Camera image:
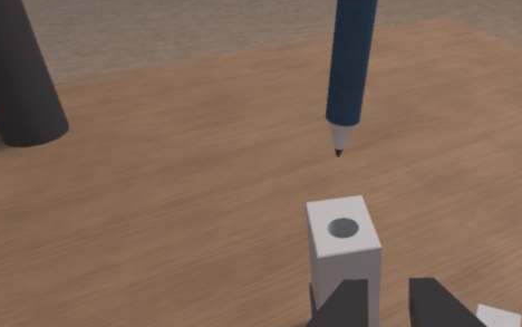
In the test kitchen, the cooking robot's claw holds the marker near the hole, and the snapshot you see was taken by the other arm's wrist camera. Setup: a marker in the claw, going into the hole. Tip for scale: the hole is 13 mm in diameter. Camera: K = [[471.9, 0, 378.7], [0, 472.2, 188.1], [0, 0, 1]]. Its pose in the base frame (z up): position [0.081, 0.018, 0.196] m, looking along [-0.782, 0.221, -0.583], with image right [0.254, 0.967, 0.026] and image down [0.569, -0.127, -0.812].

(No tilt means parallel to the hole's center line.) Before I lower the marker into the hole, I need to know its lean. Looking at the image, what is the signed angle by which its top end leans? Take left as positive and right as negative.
-7°
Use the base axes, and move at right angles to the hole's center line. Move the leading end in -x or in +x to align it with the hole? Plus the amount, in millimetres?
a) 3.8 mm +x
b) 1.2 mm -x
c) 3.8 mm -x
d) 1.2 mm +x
a
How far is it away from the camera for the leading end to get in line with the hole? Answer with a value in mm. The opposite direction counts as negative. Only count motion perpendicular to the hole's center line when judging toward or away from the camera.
-3.6
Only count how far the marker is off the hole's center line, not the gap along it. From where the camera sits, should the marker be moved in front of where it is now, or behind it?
in front
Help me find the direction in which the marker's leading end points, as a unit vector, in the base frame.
[-0.03, -0.13, -0.99]
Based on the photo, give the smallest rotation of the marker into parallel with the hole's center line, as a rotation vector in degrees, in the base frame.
[7, -1, 0]
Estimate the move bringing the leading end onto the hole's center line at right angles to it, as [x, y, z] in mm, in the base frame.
[3.8, 0.7, 0.0]
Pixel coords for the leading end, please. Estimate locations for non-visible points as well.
(337, 156)
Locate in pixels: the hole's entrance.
(343, 227)
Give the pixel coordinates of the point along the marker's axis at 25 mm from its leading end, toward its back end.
(345, 95)
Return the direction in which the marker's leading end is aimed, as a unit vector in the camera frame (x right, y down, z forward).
[-0.16, 0.81, 0.57]
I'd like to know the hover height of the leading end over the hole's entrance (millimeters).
32.2 mm
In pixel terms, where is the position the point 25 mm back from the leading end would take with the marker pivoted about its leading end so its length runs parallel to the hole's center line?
(336, 94)
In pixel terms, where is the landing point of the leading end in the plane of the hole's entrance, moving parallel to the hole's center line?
(339, 222)
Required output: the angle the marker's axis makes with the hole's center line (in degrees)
7°
